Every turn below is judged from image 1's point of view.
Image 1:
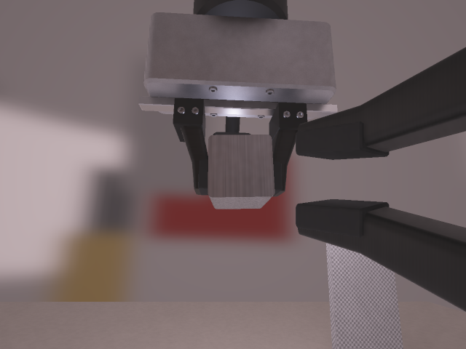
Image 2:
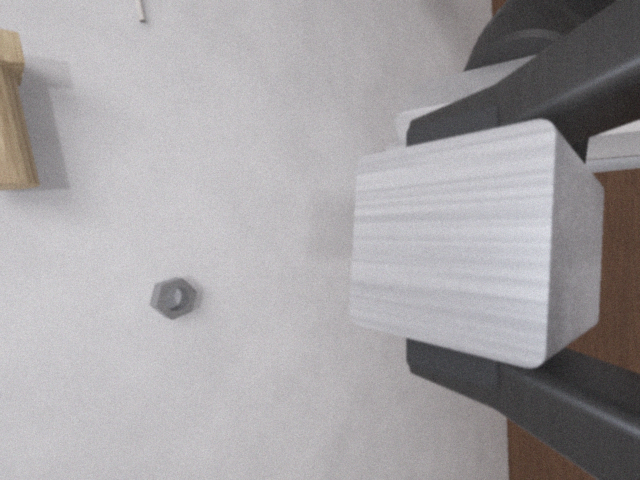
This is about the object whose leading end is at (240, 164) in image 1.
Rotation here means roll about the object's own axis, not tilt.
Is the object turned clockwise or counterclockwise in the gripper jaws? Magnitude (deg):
2 degrees counterclockwise
